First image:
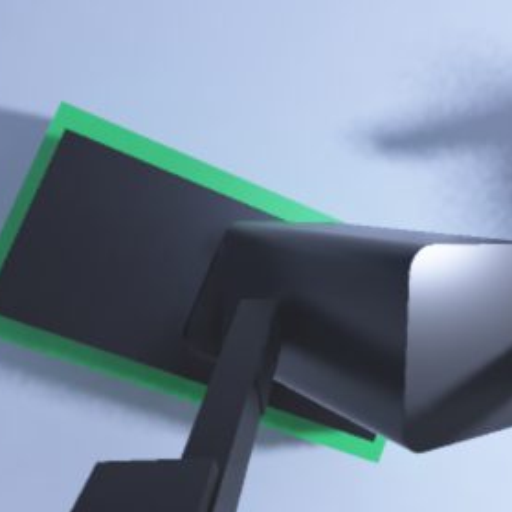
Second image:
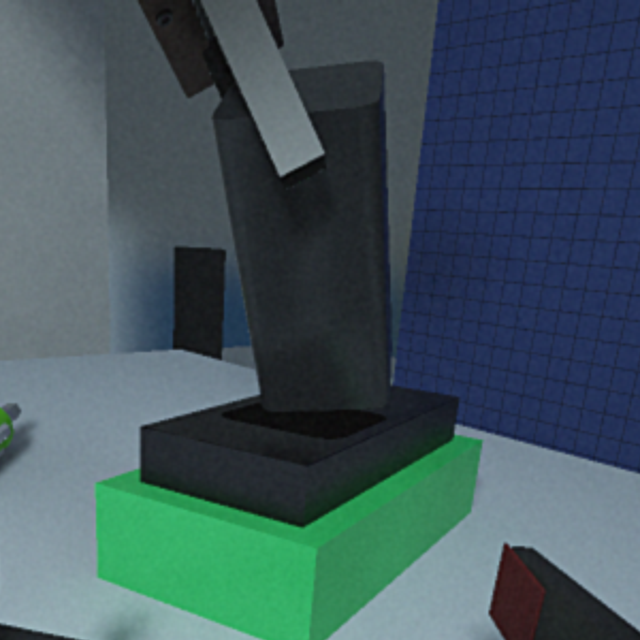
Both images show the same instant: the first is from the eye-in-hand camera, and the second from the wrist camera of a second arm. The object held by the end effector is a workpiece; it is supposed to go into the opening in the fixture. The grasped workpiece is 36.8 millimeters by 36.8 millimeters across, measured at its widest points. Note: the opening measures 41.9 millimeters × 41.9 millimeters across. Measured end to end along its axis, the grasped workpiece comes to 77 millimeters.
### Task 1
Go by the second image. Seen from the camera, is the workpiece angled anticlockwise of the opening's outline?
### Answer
Yes
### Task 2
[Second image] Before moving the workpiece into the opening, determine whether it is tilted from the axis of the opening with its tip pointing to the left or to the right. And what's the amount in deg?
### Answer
right, 9°
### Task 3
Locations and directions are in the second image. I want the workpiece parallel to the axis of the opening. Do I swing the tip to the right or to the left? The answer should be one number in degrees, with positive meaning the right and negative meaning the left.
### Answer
-9
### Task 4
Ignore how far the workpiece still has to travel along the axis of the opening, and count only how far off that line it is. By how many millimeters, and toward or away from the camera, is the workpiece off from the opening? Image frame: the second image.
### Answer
4 mm toward the camera.
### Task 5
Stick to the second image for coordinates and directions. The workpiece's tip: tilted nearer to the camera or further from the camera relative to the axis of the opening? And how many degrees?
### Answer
further, 23°
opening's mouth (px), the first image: (271, 308)
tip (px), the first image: (286, 287)
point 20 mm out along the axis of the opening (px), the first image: (275, 311)
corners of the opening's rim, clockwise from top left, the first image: (231, 215), (361, 269), (310, 397), (174, 349)
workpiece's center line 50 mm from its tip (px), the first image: (395, 318)
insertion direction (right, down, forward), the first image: [-0.27, 0.00, 0.96]
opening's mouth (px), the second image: (305, 416)
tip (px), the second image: (328, 374)
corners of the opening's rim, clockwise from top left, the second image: (211, 415), (282, 395), (394, 416), (334, 442)
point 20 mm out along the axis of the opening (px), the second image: (310, 351)
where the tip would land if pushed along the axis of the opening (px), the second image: (324, 420)
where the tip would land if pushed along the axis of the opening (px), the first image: (282, 286)
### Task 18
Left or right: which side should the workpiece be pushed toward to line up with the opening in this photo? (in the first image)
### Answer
left
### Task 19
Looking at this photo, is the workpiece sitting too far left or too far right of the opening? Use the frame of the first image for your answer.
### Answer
It's sitting too far right.
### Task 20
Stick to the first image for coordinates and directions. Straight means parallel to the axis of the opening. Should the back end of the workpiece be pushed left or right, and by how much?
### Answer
Left, 24°
